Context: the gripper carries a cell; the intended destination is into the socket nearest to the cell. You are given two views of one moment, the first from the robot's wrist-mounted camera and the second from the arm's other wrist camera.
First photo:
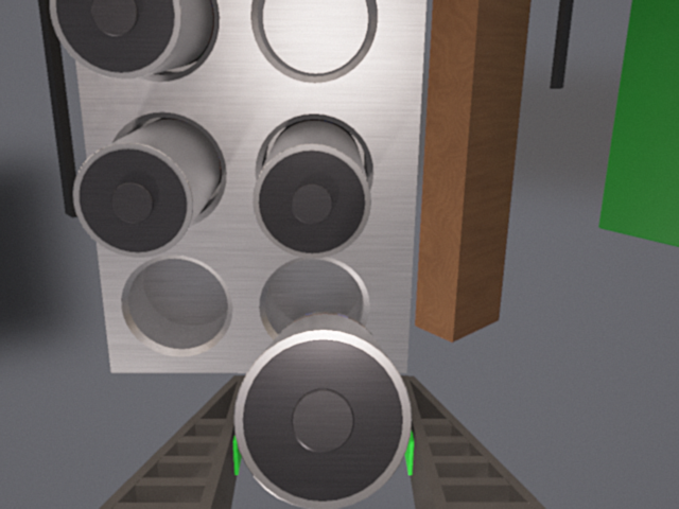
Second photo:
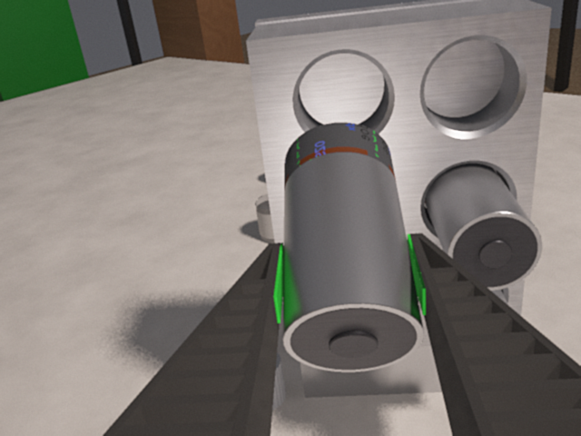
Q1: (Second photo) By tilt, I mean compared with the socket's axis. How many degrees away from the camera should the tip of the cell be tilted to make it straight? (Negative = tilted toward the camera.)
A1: 21°

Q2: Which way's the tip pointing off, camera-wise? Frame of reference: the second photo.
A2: Toward the camera.

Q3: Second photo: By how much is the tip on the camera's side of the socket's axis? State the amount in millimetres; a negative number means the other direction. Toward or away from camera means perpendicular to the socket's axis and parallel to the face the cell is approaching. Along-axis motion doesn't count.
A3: -4.3

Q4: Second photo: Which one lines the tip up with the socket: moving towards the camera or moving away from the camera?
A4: Towards

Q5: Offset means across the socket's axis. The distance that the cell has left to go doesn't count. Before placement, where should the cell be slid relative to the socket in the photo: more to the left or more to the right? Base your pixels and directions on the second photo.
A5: It should be slid more to the right.

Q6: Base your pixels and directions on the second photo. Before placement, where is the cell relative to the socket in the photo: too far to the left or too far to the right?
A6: It's too far to the left.
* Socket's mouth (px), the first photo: [314, 307]
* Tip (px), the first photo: [325, 369]
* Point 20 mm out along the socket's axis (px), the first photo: [313, 332]
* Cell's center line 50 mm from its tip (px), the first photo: [323, 407]
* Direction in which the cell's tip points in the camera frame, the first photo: [-0.01, 0.05, 1.00]
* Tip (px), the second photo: [337, 163]
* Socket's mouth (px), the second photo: [343, 101]
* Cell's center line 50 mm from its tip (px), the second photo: [349, 301]
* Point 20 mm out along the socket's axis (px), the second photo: [345, 116]
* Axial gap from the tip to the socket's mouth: 52.0 mm
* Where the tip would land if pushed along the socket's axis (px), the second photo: [333, 113]
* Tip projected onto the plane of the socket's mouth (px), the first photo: [325, 296]
